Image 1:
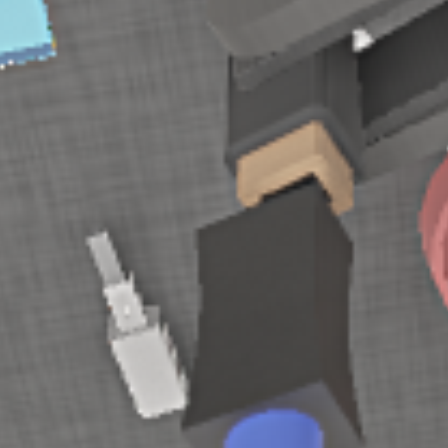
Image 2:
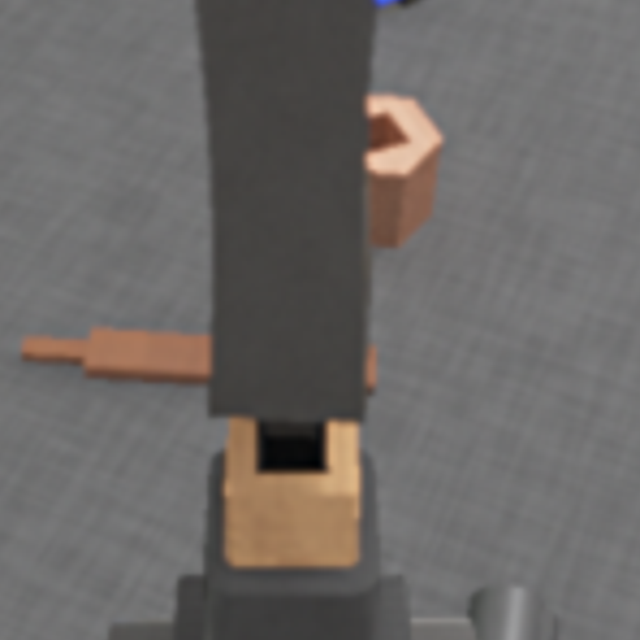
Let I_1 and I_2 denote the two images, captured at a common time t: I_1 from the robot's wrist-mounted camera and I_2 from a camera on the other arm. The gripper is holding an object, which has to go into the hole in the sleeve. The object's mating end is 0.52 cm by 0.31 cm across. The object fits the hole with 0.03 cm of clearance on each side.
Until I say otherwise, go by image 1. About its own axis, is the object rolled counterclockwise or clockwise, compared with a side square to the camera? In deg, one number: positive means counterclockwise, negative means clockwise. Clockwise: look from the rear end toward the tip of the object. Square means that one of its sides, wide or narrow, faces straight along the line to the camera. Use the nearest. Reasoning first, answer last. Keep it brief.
Across its tip, its midline runs from (251, 218) to (298, 200)
Square to the camera, that would run from (249, 209) to (301, 209)
So it's rolled about 27° counterclockwise
So: 27

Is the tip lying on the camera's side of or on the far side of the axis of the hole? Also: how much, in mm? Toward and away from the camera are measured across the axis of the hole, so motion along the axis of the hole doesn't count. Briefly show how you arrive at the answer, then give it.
Image 1: tip at (275, 209), hole at (295, 199)
Image 2: tip at (294, 407), hole at (292, 436)
Let g be the gap along the axis, d the offset away from image 1's camera, and s the offset to the right in image 1
s ≈ -2.1 mm
In image 1 it looks 0.9 mm out along the axis: 0.58 g + 0.81 d + 0.01 s = 0.9
In image 2 it looks 0.1 mm across the axis (right is positive): -0.87 d - 0.49 s = 0.1
Solving: g = 0.1 mm, d = 1.1 mm
So: far side, 1.1 mm

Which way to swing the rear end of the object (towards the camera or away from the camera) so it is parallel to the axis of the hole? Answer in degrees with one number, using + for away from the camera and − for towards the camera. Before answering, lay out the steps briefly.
Tip at (275, 209)
30 mm back along its center line: (273, 420)
If it were straight, that would be at (276, 418)
The difference has a component of 1.3 px away from the camera
At about 8.45 px/mm, that's 1.3 / 8.45 = 0.2 mm
Its rear end leans asin(0.2 / 30) = 0° that way
So: 0

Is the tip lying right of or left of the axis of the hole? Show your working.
Tip at (275, 209), hole at (295, 199)
Gap along the axis ≈ 0.2 mm
Pushed straight in, it lands at (275, 208)
Its miss has a component of 20.6 px left
Scale that way ≈ 10.0 px/mm
Offset = 20.6 / 10.0 = 2.1 mm
So: left

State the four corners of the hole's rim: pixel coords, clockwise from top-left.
(261, 198), (312, 174), (330, 200), (279, 224)

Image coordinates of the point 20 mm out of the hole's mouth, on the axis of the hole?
(298, 330)

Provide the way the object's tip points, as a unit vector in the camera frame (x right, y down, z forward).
[0.03, -0.66, 0.75]

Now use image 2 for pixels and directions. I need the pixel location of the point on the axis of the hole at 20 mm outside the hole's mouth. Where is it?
(292, 139)

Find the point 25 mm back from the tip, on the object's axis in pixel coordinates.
(294, 23)

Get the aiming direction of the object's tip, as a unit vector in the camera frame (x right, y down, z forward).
[0.00, 0.82, 0.58]

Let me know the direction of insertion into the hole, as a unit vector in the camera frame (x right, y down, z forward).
[0.00, 0.81, 0.58]

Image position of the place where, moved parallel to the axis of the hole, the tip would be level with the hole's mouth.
(294, 409)

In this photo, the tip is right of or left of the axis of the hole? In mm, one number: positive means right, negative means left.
0.1
